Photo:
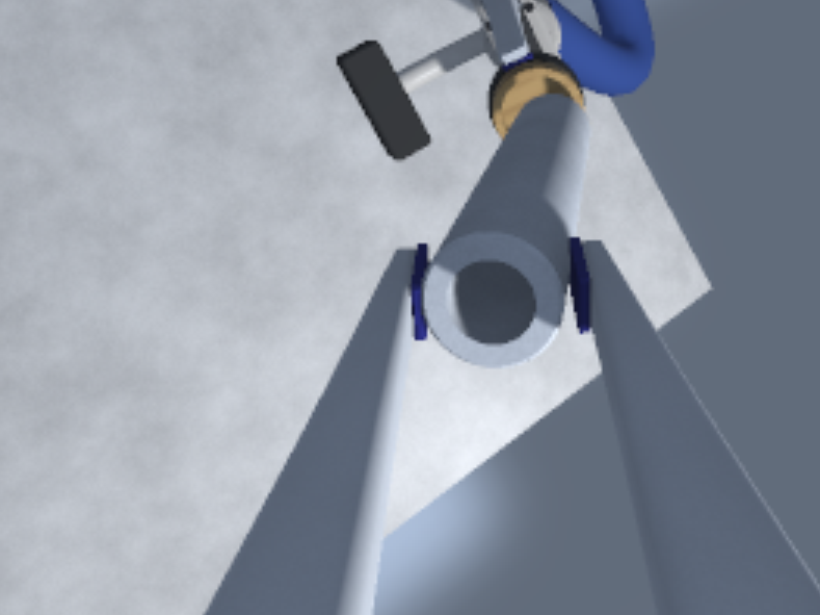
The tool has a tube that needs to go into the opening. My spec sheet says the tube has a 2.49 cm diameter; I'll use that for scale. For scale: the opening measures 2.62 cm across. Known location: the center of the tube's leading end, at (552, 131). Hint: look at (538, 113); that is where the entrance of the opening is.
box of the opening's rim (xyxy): [501, 76, 575, 148]
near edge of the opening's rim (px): (529, 77)
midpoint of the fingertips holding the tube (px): (499, 265)
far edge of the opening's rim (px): (547, 147)
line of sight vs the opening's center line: 15°
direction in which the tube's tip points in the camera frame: [0.12, -0.20, 0.97]

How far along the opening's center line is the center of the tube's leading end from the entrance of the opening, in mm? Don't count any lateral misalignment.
Can't tell exactly from nearly end-on: roughly 7 to 38 mm. A side view would settle it.
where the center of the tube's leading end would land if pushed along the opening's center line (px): (547, 114)

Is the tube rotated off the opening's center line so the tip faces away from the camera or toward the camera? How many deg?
5° away

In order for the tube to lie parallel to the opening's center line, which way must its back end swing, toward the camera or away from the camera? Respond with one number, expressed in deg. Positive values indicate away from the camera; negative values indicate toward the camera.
5

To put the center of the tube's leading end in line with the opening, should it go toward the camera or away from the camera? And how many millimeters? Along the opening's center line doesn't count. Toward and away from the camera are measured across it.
1.3 mm toward
